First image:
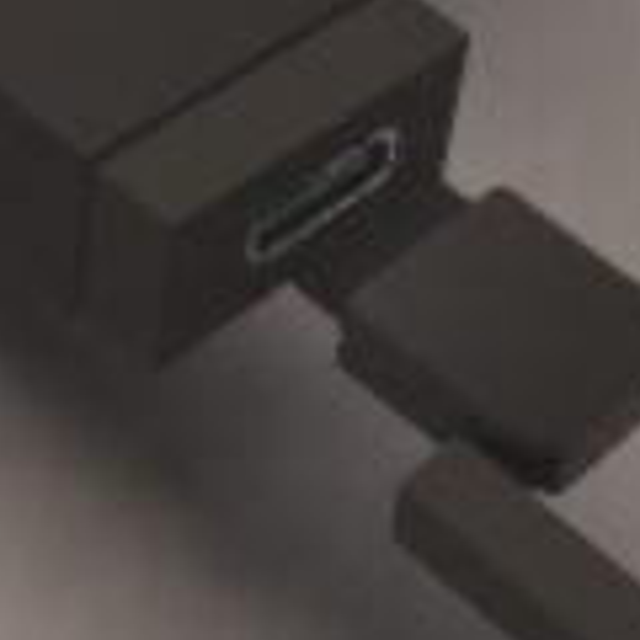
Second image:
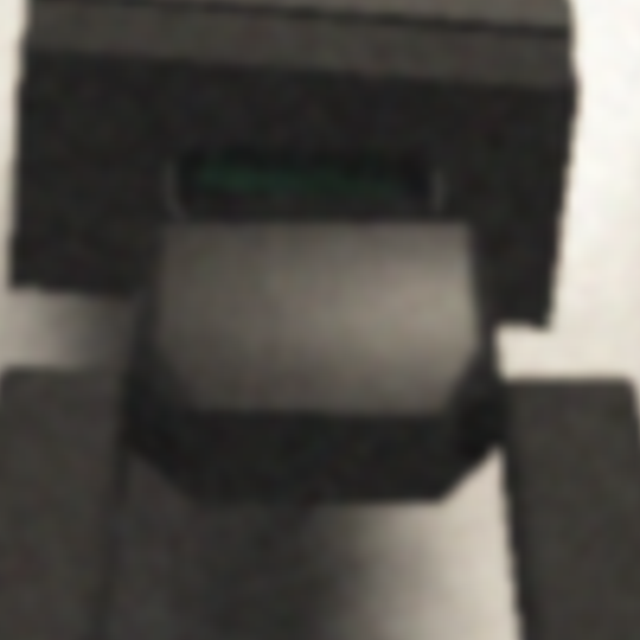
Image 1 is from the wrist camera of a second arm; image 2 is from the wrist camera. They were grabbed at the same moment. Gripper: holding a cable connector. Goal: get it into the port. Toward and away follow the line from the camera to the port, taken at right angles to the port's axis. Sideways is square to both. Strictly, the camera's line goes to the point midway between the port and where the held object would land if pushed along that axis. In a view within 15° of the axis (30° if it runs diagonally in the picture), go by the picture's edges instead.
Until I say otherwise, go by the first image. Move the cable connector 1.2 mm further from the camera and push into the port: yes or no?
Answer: No. That move goes the wrong way. Roll the cable connector 4 degrees clockwise, as seen from its back end. Shift the cable connector 1.2 mm nearer to the camera. Then guide it straight in.

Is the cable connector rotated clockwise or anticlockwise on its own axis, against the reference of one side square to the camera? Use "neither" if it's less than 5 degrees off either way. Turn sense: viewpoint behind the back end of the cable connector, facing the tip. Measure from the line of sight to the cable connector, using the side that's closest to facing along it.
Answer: Clockwise
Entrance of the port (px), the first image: (323, 195)
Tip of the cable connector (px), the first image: (356, 223)
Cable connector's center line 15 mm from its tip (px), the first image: (485, 322)
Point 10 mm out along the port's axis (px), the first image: (406, 259)
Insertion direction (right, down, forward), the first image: [-0.69, -0.48, 0.54]
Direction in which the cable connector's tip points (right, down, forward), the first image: [-0.70, -0.48, 0.53]
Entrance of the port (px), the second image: (303, 190)
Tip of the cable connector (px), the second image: (311, 228)
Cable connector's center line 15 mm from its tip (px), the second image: (313, 335)
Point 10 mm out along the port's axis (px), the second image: (302, 255)
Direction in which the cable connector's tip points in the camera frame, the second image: [0.03, -0.41, 0.91]
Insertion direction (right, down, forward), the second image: [0.05, -0.40, 0.92]
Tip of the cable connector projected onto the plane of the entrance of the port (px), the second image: (311, 205)
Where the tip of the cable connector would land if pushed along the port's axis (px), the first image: (326, 200)
